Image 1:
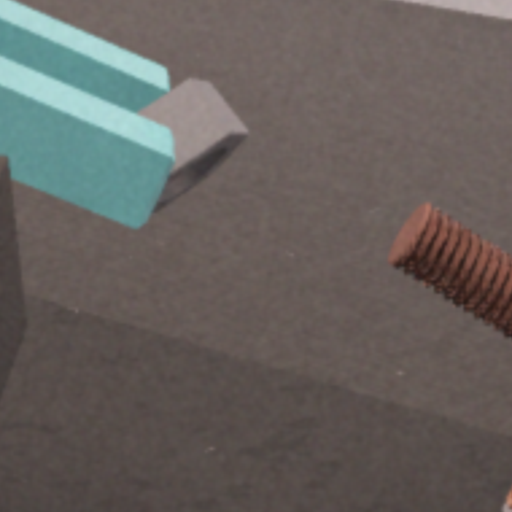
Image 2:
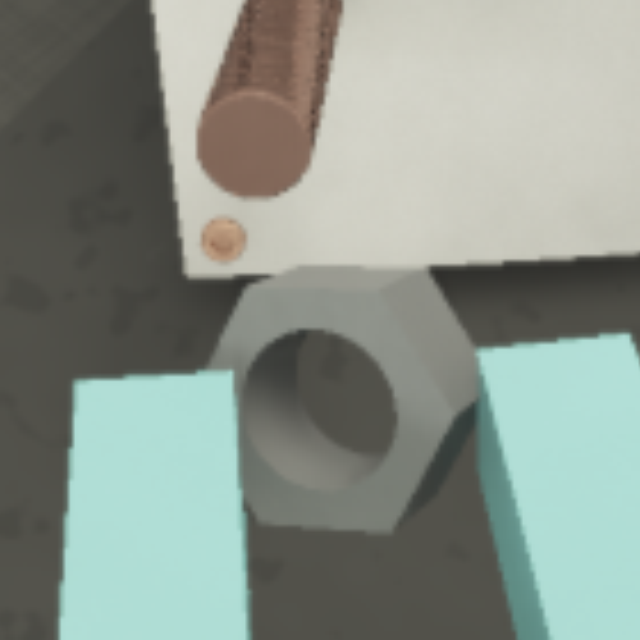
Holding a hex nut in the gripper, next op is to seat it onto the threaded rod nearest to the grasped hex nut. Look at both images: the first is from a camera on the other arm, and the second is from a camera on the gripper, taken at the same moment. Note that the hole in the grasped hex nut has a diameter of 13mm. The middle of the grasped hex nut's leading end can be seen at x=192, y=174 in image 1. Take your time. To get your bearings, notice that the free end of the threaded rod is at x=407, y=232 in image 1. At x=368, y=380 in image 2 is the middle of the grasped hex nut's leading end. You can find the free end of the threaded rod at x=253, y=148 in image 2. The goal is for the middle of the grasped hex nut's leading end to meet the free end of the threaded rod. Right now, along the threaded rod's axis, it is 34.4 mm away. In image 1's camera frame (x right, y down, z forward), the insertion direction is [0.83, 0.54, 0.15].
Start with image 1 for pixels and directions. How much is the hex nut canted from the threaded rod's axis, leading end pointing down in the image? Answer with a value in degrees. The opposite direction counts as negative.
20
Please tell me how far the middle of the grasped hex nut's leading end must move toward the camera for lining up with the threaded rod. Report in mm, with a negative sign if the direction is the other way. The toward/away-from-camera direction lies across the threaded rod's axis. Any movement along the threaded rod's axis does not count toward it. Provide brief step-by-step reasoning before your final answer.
Image 1: leading end at x=192, y=174, threaded rod at x=407, y=232
Image 2: leading end at x=368, y=380, threaded rod at x=253, y=148
Let g be the gap along the axis, d the offset away from image 1's camera, and s the offset downward in image 1
s ≈ 9.8 mm
In image 1 it looks 31.5 mm out along the axis: 0.98 g + 0.2 d = 31.5
In image 2 it looks 14.3 mm across the axis (right is positive): -0.84 d + 0.55 s = 14.3
Solving: g = 34.3 mm, d = -10.6 mm
Final answer: -10.6
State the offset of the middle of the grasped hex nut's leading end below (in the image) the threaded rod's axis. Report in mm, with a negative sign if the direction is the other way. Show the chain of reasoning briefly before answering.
Leading end at x=192, y=174, threaded rod at x=407, y=232
Gap along the axis ≈ 34.4 mm
Pushed straight on, it lands at x=385, y=294
Its miss has a component of 63.6 px down in the image
Scale that way ≈ 6.48 px/mm
Offset = 63.6 / 6.48 = 9.8 mm
Final answer: 9.8
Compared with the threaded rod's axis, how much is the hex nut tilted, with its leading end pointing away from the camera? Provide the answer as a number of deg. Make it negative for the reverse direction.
-15
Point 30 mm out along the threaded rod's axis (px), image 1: x=247, y=132
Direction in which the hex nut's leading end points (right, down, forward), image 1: [0.62, 0.77, -0.14]
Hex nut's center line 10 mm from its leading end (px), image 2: x=319, y=410
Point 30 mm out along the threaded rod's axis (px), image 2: x=213, y=285
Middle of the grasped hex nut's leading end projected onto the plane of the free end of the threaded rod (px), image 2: x=386, y=207
